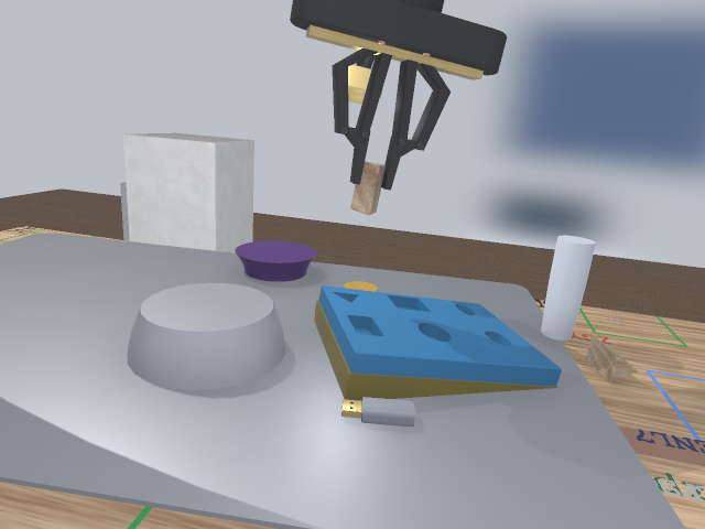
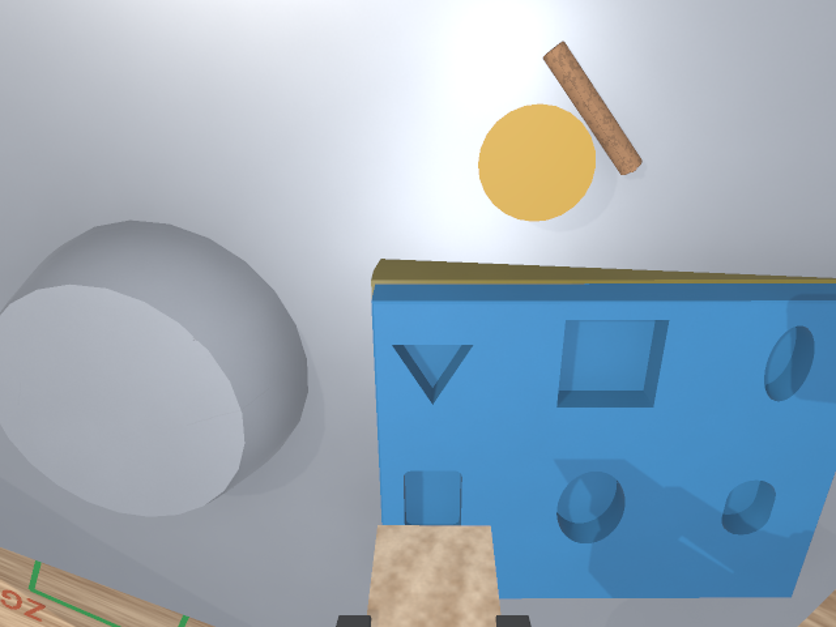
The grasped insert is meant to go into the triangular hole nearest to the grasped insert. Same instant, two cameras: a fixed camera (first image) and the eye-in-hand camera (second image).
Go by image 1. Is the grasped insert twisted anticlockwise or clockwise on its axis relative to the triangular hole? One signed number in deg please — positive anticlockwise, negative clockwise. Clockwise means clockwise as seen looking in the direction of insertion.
0

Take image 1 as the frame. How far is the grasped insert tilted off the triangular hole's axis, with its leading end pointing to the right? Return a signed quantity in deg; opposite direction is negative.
0
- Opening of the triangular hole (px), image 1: (347, 296)
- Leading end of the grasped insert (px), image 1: (365, 212)
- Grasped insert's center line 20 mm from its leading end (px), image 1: (370, 187)
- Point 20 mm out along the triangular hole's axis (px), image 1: (352, 273)
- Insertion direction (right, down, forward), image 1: [-0.20, 0.95, 0.26]
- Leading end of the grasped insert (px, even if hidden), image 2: (434, 546)
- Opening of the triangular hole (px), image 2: (432, 365)
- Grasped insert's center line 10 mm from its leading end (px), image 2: (434, 589)
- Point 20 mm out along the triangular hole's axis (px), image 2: (432, 401)
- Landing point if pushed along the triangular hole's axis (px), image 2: (432, 366)
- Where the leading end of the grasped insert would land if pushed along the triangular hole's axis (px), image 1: (347, 296)

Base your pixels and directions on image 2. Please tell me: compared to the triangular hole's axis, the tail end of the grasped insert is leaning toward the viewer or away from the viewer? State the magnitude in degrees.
0°
